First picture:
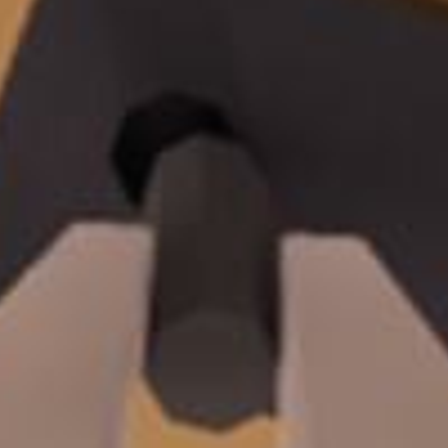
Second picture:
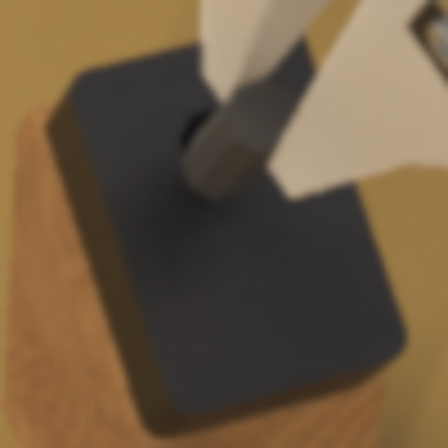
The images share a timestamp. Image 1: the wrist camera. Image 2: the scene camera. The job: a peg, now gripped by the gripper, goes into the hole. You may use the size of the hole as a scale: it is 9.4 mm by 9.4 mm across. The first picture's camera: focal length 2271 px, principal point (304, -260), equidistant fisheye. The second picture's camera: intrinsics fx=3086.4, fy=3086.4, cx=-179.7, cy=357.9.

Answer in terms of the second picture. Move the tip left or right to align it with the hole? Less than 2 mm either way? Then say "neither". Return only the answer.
neither
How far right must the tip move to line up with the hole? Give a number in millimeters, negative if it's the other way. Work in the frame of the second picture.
1
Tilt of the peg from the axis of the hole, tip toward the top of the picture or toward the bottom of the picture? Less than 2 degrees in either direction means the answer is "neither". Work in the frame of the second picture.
up
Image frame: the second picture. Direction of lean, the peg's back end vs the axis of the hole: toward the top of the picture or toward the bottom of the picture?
down
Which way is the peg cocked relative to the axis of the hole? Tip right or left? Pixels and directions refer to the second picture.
right
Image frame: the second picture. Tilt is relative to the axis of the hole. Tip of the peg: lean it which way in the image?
Left
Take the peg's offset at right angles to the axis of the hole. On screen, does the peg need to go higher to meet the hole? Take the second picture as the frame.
Yes
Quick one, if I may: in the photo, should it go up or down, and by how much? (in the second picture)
Up, 3 mm
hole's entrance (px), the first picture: (175, 156)
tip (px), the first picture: (205, 189)
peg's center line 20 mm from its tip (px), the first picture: (210, 302)
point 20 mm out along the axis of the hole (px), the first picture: (165, 225)
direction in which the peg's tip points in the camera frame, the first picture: [-0.06, -0.18, 0.98]
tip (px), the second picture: (216, 166)
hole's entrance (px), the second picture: (217, 144)
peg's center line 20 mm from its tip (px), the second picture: (245, 133)
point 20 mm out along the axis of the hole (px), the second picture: (261, 92)
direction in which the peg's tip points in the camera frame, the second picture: [-0.05, 0.14, 0.99]
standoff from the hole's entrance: 1 mm
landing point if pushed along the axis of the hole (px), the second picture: (214, 168)
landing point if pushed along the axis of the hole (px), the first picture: (206, 187)
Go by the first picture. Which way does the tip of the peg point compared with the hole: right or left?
Left
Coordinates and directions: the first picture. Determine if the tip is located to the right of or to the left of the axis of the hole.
right
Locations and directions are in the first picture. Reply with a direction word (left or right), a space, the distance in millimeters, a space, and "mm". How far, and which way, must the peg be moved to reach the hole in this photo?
left 2 mm
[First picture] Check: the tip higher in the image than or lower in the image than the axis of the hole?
lower
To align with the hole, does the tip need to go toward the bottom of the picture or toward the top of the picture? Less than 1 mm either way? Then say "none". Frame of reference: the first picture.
up
